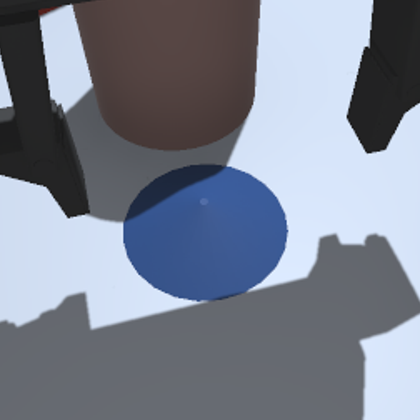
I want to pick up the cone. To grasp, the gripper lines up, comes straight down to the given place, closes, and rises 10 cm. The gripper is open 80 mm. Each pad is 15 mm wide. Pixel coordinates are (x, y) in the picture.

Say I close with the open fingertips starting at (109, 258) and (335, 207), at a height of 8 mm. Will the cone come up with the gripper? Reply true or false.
false
